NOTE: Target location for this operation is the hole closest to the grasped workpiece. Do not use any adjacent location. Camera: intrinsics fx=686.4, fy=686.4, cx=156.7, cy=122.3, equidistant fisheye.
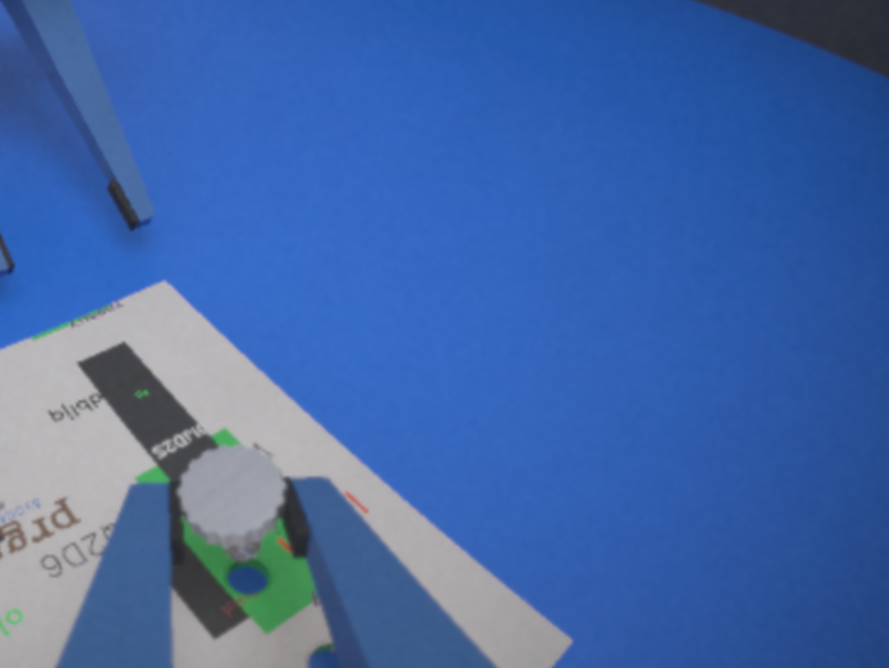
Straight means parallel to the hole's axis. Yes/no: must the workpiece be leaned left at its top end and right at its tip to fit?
no
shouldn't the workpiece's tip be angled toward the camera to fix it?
yes
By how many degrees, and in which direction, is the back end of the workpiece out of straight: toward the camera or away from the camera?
7°, toward the camera
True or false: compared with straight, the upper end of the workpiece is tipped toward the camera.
True
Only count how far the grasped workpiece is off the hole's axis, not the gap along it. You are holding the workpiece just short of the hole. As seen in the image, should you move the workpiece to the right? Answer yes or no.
Yes
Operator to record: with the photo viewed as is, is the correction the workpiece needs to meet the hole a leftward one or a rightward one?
Rightward
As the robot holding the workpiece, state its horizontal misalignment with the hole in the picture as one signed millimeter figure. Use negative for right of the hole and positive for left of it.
+1.9 mm
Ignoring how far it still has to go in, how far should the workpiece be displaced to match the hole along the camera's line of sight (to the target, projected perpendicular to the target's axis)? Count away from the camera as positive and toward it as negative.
-2.5 mm
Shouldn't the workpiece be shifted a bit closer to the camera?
Yes
